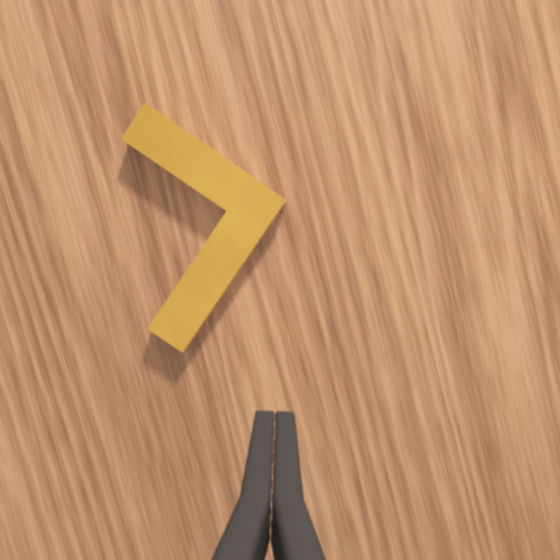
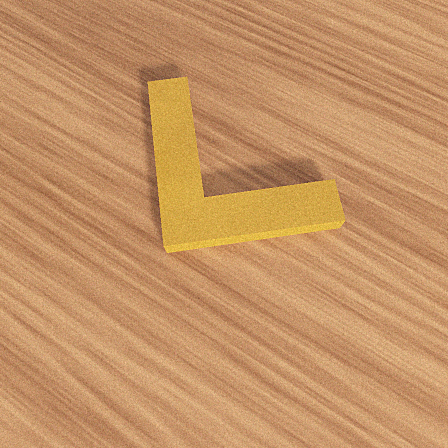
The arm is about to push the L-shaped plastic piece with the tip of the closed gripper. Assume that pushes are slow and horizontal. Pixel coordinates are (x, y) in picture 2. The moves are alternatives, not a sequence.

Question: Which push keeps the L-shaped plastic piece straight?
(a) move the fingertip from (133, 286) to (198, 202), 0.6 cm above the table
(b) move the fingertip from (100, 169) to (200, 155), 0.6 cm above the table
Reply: (a)

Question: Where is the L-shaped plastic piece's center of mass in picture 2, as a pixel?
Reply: (214, 180)

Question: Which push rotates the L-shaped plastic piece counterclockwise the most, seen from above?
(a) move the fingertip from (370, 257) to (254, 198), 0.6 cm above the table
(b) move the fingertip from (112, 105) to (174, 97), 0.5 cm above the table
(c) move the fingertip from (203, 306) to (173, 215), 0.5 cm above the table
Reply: (a)

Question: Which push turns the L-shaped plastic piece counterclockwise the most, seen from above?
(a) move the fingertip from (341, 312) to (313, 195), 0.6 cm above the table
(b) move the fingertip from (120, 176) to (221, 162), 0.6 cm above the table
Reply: (a)
